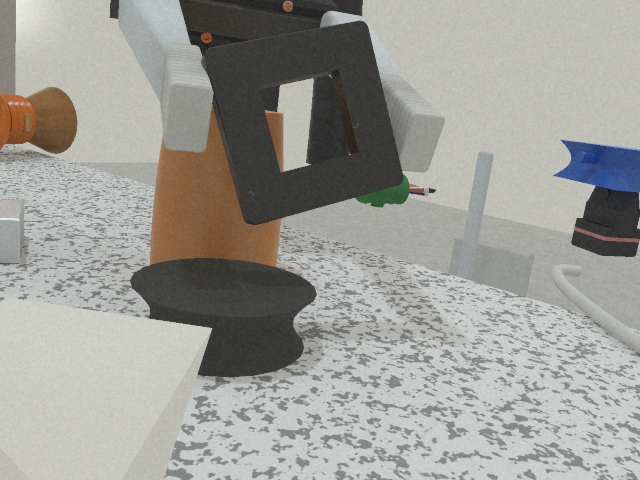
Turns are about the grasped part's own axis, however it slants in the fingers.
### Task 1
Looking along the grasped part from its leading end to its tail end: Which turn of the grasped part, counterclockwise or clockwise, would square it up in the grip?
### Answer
clockwise
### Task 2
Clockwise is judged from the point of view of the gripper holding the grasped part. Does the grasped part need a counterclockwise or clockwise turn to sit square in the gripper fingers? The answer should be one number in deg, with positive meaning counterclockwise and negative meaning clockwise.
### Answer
18
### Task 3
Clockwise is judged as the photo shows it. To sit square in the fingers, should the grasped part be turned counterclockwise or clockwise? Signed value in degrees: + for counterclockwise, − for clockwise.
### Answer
-18
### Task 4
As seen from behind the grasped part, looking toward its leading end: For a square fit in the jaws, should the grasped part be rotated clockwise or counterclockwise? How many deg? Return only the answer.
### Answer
18° counterclockwise
